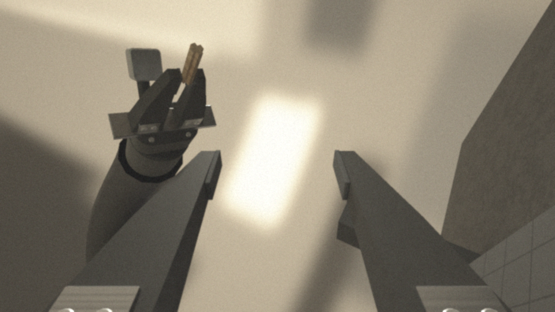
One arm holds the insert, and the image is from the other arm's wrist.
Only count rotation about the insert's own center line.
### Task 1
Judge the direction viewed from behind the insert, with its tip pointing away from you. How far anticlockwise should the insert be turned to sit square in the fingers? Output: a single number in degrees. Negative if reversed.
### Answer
22
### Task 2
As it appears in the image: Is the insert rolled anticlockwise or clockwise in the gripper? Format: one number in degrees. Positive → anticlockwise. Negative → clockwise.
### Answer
22
